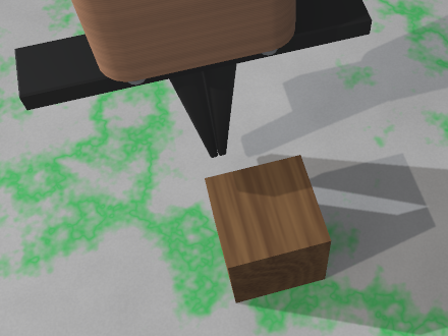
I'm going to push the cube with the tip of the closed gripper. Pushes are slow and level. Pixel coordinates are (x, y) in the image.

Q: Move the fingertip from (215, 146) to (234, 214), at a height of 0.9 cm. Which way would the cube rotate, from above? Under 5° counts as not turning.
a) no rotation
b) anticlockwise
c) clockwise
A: b
